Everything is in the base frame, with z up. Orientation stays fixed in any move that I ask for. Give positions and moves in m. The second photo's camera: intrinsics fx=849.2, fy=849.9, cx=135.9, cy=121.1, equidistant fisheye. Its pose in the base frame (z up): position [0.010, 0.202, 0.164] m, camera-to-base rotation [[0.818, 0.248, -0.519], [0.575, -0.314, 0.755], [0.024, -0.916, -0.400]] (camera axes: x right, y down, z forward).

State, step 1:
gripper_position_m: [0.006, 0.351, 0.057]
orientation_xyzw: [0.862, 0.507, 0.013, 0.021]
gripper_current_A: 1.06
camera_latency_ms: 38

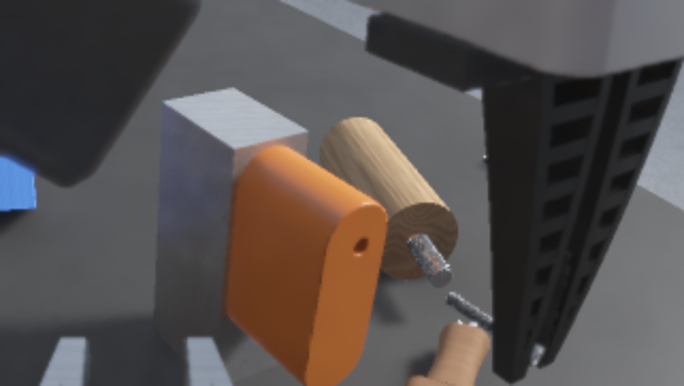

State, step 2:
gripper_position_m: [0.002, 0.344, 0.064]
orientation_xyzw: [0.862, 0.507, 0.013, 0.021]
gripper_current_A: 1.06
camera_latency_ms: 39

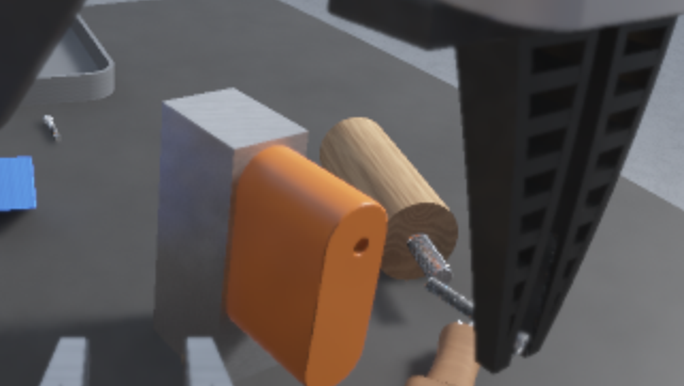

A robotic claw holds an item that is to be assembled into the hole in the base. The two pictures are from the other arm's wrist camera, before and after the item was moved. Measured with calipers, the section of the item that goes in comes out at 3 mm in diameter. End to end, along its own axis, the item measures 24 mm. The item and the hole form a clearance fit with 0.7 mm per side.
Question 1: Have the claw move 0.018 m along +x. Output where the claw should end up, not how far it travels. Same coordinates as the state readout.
[0.020, 0.344, 0.064]
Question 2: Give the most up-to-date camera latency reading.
39 ms
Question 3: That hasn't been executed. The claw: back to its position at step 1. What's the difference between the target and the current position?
[0.004, 0.007, -0.007]
